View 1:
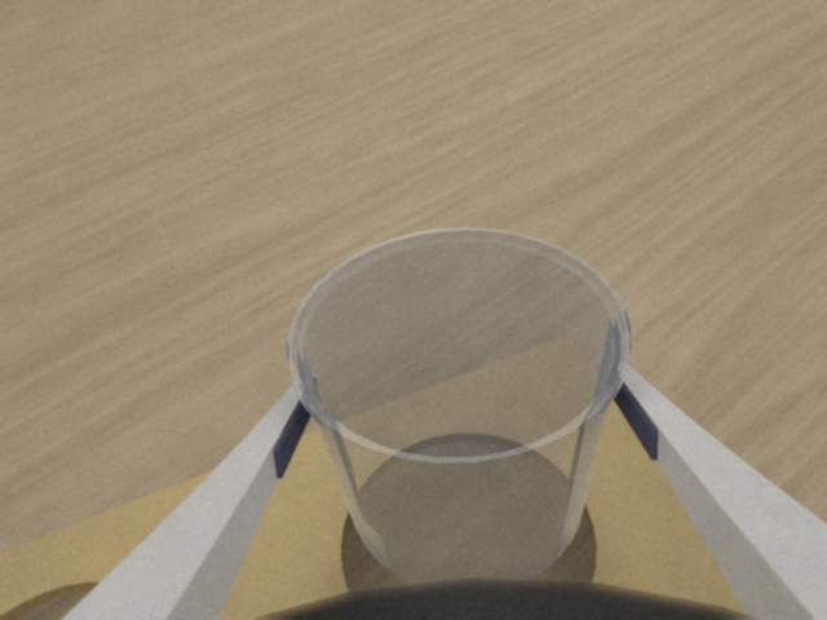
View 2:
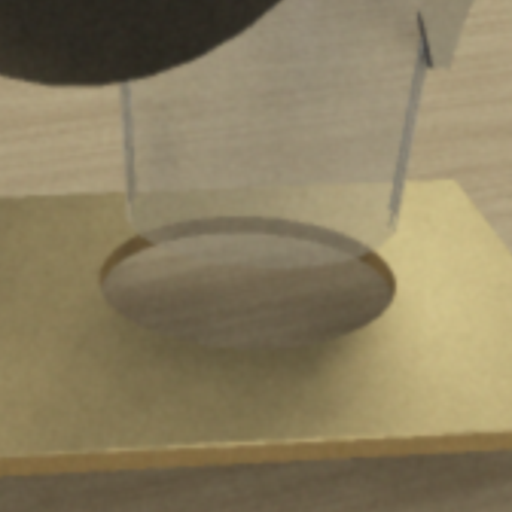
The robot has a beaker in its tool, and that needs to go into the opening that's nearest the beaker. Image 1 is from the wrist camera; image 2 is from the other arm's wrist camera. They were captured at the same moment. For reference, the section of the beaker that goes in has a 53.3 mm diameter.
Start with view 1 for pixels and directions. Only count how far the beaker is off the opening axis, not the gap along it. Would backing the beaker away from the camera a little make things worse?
Yes
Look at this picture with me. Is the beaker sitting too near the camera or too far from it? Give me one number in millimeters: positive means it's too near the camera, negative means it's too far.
-8 mm
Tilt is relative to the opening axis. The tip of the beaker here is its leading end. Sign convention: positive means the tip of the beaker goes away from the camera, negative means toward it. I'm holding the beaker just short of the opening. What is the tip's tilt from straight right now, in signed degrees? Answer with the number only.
-3
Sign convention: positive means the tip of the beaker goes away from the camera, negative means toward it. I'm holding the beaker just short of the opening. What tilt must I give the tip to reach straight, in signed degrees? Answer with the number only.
3
